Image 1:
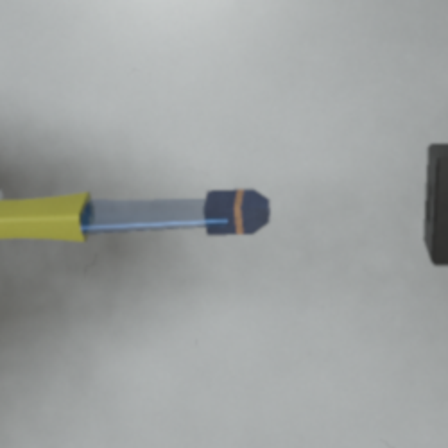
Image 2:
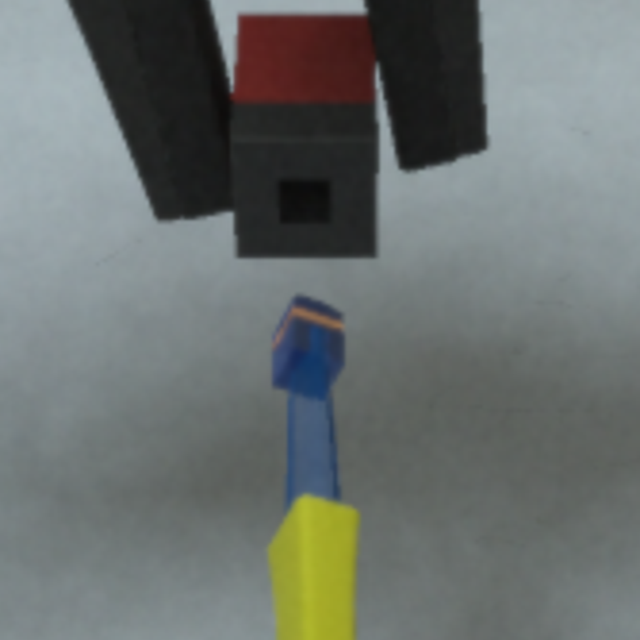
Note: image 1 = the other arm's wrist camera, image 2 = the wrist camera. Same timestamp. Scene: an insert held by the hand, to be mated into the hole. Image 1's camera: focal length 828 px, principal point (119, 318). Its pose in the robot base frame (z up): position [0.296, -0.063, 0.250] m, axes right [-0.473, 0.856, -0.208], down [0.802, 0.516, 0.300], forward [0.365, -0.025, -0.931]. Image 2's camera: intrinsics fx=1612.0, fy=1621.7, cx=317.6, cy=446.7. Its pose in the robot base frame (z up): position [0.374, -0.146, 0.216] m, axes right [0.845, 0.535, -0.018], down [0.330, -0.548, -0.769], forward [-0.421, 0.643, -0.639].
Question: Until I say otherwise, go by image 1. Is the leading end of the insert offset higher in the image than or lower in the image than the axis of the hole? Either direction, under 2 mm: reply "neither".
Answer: neither

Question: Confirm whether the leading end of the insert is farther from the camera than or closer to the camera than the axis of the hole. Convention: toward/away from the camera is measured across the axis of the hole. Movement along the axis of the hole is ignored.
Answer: Closer

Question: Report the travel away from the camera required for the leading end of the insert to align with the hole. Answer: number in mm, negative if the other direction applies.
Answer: +3.2

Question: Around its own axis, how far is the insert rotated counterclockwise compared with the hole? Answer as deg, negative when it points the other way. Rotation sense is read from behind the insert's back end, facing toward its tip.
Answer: -24

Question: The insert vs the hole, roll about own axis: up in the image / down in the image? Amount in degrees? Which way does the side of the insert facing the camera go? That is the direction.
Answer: Down, 24°

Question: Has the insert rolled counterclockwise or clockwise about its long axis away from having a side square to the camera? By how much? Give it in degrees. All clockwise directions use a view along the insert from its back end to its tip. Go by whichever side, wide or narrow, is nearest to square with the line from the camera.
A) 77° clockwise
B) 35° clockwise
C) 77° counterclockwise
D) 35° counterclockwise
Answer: B

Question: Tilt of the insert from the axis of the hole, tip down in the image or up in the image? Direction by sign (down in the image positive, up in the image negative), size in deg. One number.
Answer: -1

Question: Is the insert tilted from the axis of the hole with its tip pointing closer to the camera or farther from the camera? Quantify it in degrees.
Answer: 0°
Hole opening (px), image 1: (429, 202)
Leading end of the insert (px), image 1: (269, 211)
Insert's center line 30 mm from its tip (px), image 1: (53, 217)
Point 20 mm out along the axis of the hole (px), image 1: (270, 204)
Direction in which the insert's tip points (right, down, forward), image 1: [0.96, 0.00, -0.28]
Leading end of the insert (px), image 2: (306, 308)
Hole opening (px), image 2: (305, 202)
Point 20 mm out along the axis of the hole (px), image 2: (304, 342)
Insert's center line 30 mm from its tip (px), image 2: (314, 588)
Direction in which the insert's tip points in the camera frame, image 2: [-0.02, -0.68, 0.73]
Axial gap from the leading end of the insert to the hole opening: 19.8 mm
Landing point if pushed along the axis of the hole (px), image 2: (307, 170)
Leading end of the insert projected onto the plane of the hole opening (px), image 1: (431, 208)

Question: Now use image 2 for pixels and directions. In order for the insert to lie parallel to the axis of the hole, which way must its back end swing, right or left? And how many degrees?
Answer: Left, 1°

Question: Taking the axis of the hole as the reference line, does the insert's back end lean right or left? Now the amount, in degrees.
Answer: Right, 1°
